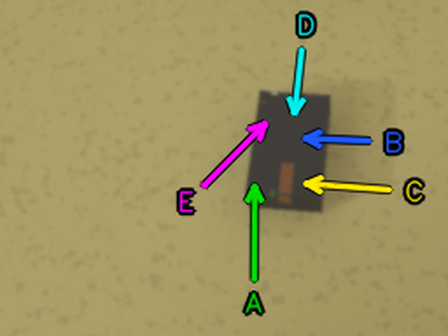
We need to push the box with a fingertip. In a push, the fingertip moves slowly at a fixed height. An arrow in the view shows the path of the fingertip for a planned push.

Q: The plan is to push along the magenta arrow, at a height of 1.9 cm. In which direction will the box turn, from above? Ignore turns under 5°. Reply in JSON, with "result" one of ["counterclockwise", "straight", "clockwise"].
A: {"result": "clockwise"}
